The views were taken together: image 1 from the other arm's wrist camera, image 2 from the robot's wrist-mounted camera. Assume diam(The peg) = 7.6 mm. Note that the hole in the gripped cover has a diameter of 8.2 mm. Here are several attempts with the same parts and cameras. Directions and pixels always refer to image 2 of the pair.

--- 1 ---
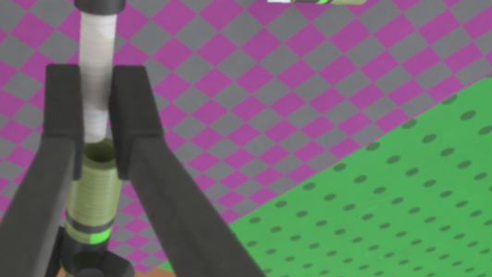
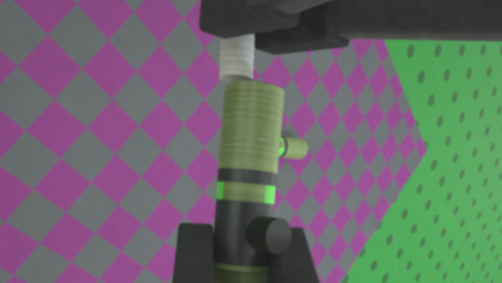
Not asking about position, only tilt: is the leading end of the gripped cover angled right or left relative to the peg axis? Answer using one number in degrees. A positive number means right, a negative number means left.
2

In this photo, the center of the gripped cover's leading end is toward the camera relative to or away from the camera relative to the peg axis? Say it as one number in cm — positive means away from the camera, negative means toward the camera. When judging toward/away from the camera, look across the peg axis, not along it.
-0.2

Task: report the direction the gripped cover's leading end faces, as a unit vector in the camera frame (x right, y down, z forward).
[0.09, -1.00, -0.04]

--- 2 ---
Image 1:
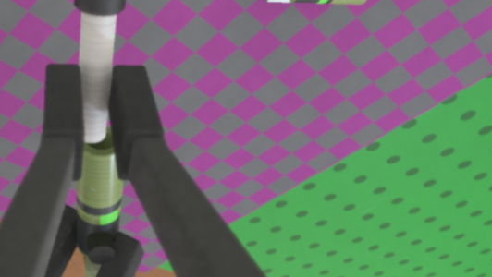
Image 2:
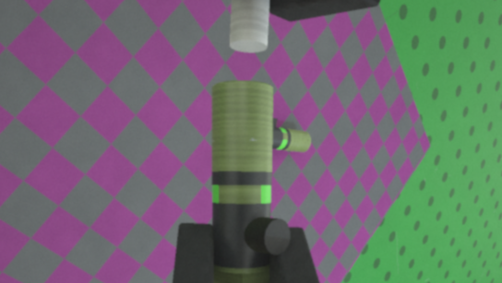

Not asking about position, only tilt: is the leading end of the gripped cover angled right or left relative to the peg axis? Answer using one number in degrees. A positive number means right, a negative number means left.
-2

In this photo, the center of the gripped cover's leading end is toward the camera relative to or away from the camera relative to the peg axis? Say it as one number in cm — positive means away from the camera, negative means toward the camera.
0.7

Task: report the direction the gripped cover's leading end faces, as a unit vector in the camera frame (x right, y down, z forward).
[0.01, -1.00, -0.10]

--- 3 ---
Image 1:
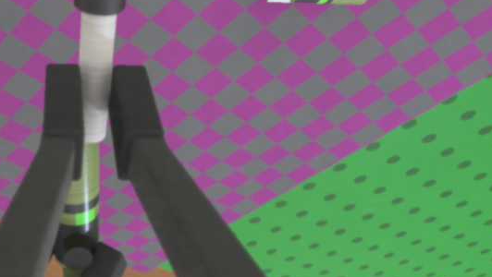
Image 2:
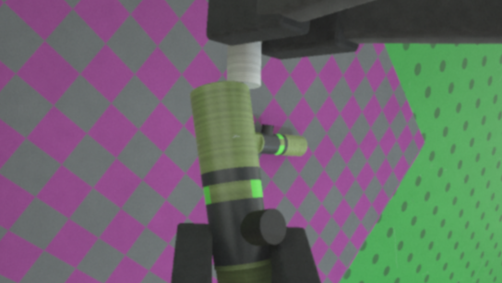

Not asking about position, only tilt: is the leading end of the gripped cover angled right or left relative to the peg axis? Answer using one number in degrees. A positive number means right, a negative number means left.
-9

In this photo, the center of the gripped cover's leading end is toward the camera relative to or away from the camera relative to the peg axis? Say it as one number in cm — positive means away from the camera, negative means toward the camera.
0.0

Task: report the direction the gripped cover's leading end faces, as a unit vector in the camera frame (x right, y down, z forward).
[-0.13, -0.99, -0.01]

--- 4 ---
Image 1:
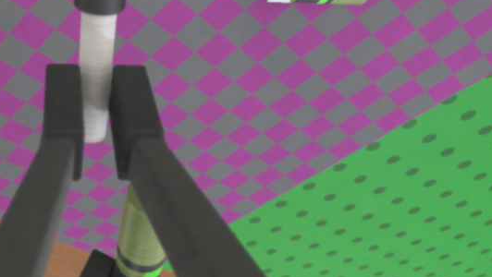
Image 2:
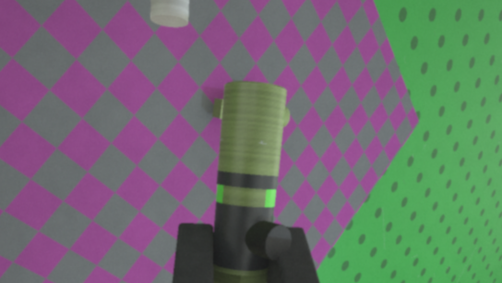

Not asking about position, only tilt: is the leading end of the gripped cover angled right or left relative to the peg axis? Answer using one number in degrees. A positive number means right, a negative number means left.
2

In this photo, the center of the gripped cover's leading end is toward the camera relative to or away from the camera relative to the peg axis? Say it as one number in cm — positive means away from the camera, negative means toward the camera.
0.1

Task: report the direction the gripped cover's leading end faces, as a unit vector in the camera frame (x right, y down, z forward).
[0.09, -0.99, -0.14]
